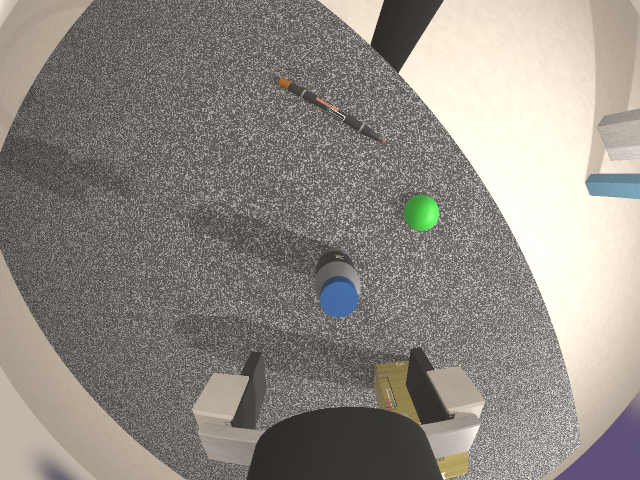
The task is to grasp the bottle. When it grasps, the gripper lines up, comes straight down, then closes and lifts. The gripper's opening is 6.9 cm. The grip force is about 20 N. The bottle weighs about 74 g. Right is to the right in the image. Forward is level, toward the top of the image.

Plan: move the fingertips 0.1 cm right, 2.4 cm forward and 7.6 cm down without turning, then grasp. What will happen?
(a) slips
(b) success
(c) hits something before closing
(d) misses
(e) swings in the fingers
d

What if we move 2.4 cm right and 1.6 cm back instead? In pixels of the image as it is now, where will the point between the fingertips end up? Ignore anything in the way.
[384, 394]

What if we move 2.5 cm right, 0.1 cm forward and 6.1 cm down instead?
[370, 316]

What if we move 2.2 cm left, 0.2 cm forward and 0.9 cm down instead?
[292, 357]

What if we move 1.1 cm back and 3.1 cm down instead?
[334, 355]
